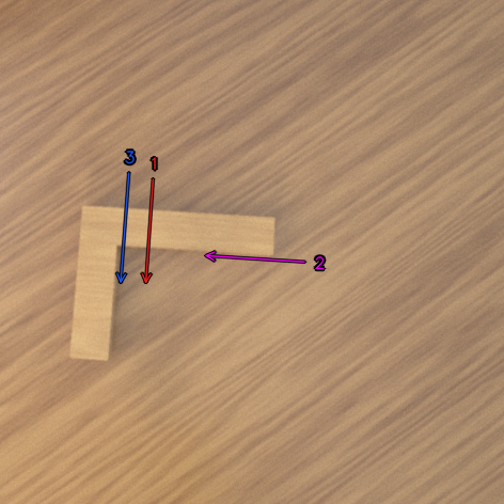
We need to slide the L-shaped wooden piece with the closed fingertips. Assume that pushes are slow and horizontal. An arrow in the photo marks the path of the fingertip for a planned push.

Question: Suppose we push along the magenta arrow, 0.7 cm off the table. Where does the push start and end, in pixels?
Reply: From [304, 261] to [206, 255]

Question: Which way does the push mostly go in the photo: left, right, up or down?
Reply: left

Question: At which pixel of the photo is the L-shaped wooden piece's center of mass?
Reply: [147, 256]

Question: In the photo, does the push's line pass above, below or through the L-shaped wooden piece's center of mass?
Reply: Through it

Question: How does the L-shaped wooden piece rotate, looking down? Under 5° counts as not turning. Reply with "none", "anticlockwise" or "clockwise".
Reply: none
